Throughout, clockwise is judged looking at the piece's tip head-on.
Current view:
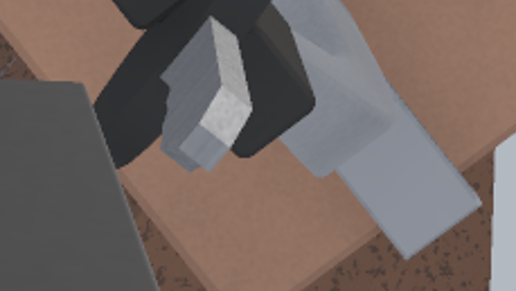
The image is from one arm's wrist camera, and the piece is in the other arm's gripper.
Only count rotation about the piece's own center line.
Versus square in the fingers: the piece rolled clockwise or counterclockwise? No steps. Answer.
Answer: counterclockwise
